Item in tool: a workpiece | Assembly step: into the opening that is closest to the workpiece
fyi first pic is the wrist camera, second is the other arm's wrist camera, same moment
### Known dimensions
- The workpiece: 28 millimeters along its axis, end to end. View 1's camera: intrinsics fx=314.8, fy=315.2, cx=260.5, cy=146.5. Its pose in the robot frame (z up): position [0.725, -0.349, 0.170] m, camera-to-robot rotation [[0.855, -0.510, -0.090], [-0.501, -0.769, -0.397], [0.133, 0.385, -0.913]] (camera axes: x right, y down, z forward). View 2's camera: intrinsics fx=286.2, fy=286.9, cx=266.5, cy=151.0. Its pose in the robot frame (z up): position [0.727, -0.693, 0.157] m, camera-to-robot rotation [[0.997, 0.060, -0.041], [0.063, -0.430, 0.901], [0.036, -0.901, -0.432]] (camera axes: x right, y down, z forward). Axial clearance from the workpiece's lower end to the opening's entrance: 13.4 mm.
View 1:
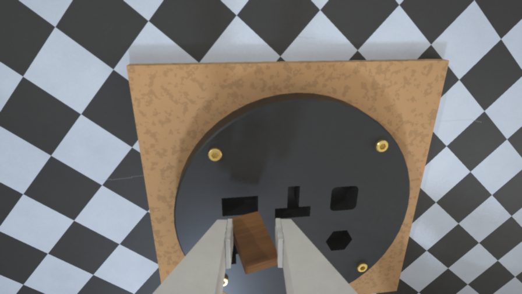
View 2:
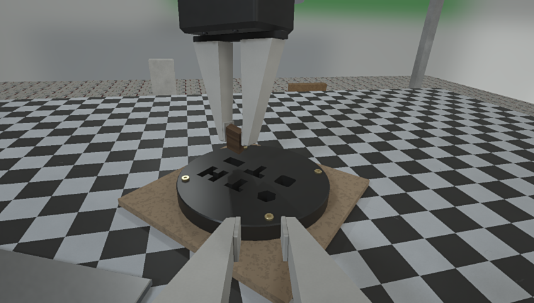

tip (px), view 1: [243, 218]
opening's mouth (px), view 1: [240, 206]
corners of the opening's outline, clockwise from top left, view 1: [221, 198], [257, 195], [258, 213], [222, 216]
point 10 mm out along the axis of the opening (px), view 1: [241, 216]
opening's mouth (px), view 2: [234, 161]
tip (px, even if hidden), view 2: [235, 149]
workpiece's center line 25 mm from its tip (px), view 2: [235, 130]
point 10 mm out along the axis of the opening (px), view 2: [233, 152]
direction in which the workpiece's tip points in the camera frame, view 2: [-0.08, 0.70, 0.71]
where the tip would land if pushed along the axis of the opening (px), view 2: [235, 161]
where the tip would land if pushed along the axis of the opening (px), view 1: [241, 204]

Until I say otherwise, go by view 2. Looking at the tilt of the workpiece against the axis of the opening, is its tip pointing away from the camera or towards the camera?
away

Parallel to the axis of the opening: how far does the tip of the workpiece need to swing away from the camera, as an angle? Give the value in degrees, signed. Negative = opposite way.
-20

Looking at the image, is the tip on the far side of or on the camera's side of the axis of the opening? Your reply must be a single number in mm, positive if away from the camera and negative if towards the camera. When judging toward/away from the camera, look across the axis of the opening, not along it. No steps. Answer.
0.4

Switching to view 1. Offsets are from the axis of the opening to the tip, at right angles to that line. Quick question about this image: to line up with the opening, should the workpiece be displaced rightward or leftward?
It should be displaced leftward.

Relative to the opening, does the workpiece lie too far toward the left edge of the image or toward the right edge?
It lies too far toward the right edge.

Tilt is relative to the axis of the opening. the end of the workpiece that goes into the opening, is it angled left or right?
left
